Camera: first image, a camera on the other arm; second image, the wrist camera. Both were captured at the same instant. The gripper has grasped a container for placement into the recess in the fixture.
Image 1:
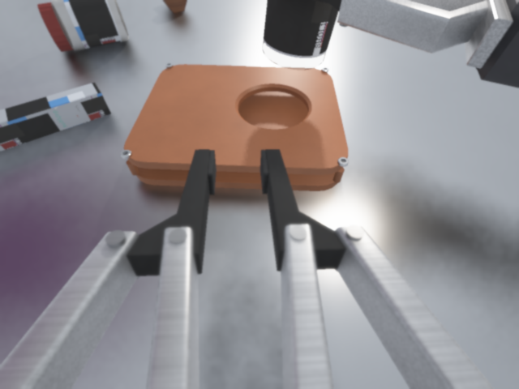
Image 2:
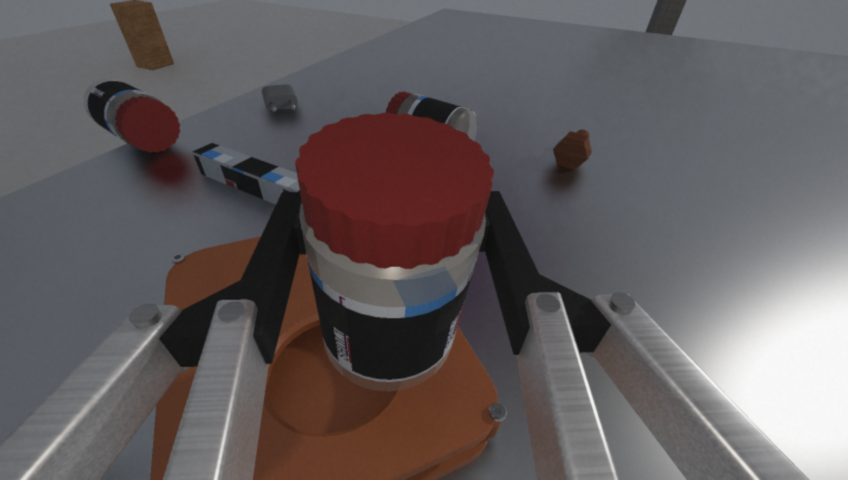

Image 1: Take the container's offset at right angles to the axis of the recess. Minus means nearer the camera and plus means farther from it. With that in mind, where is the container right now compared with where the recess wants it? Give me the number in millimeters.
+20.6 mm
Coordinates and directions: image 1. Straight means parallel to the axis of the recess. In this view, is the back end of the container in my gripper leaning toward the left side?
No
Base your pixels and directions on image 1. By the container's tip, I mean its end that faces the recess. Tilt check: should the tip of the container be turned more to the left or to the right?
right
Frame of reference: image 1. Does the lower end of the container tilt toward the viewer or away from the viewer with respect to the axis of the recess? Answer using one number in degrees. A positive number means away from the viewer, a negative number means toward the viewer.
-1
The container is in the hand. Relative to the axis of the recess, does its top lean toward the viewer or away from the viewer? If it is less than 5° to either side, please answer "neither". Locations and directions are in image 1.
neither
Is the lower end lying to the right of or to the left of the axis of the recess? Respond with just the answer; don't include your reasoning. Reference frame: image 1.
Right
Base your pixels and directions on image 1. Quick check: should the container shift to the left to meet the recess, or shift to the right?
It should shift to the left.
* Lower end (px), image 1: (292, 55)
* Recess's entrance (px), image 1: (273, 104)
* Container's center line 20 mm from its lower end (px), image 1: (298, 24)
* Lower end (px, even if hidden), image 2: (389, 331)
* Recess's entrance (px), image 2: (334, 364)
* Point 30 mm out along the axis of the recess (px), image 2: (324, 318)
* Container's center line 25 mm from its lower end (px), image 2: (391, 288)
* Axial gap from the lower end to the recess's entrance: 27.4 mm
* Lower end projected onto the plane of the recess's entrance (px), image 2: (390, 372)
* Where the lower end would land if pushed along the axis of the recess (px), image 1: (289, 90)
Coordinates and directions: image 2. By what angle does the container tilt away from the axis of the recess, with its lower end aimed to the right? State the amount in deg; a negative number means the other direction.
-2
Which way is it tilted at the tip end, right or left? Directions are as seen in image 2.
left
